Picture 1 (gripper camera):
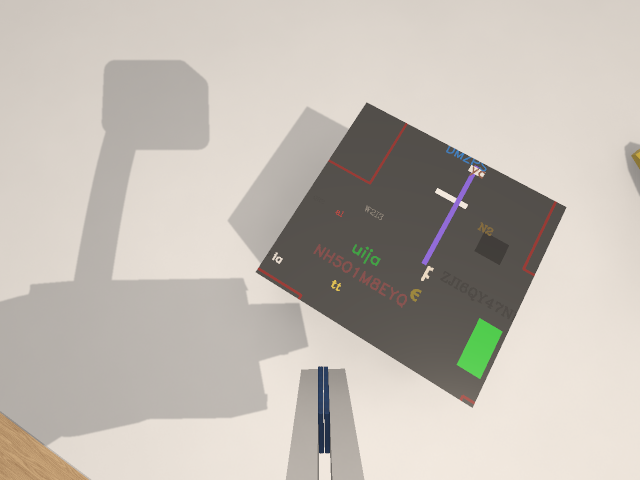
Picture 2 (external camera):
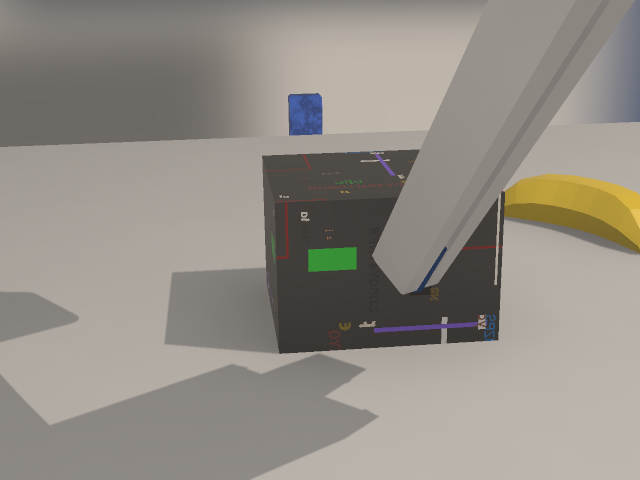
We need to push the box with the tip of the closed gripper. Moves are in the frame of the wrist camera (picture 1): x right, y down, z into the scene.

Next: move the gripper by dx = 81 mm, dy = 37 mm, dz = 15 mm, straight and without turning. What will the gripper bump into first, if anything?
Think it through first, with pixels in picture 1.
Path of the gripper's tip: (323, 384) to (517, 457)
Height above the table: 36 mm to 12 mm
Nothing is in the way.
Answer: Nothing

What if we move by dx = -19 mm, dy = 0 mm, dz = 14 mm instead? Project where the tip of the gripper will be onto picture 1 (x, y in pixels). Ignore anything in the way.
(275, 369)
